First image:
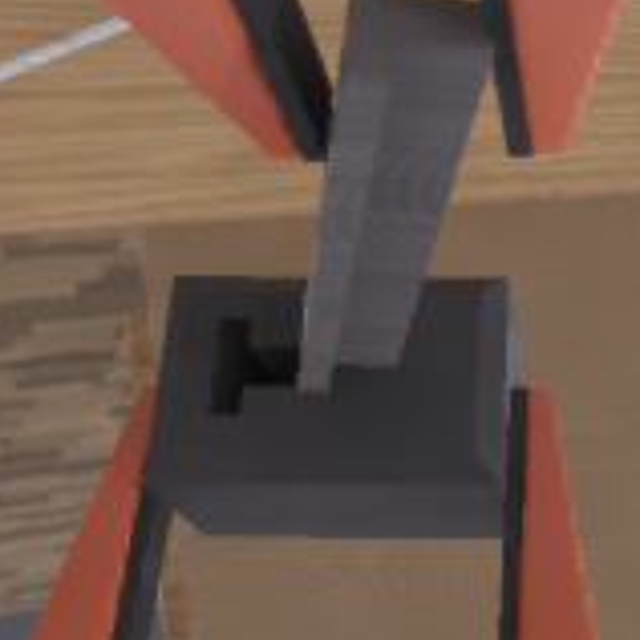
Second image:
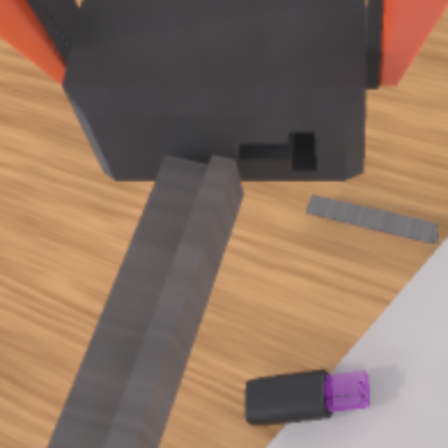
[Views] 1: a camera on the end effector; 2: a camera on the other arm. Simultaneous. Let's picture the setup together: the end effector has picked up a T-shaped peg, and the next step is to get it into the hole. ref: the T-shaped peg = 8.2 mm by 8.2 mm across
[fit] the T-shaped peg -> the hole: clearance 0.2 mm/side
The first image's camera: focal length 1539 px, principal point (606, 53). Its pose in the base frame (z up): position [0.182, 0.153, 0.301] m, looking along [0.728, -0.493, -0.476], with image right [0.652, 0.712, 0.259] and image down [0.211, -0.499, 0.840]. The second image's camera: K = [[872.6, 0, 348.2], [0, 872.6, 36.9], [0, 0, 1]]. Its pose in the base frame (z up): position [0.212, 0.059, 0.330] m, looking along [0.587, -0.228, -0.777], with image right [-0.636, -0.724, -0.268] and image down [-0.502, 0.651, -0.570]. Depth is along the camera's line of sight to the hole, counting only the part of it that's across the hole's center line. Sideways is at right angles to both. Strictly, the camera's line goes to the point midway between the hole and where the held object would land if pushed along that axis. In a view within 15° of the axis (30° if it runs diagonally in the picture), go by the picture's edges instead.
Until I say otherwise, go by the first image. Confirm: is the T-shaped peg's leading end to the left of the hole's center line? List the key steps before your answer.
Leading end at (349, 346), hole at (261, 365)
Gap along the axis ≈ 1.6 mm
Pushed straight in, it lands at (352, 352)
Its miss has a component of 84.4 px to the right
Scale that way ≈ 11.83 px/mm
Offset = 84.4 / 11.83 = 7.1 mm
Answer: No
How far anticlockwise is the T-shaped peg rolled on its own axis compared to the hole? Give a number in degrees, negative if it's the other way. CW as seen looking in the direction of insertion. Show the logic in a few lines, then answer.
Across its leading end, its midline runs from (301, 344) to (397, 349)
Matched to the hole, that would run from (301, 343) to (397, 350)
So it's rolled about 1° anticlockwise
Answer: 1
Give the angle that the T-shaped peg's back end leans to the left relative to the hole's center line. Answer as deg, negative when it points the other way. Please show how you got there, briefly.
Leading end at (349, 346)
50 mm back along its center line: (412, 70)
If it were straight, that would be at (207, 74)
The difference has a component of 175.1 px to the right
At about 17.16 px/mm, that's 175.1 / 17.16 = 10.2 mm
Its back end leans asin(10.2 / 50) = 12° that way, so its leading end points to the left
Answer: -12
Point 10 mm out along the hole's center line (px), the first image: (235, 327)
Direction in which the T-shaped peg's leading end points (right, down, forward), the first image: [-0.22, 0.49, 0.84]
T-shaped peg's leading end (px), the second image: (203, 170)
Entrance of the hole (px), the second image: (276, 151)
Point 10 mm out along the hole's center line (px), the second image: (271, 238)
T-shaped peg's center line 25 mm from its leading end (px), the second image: (114, 407)
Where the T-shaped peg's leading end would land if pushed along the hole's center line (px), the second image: (205, 157)
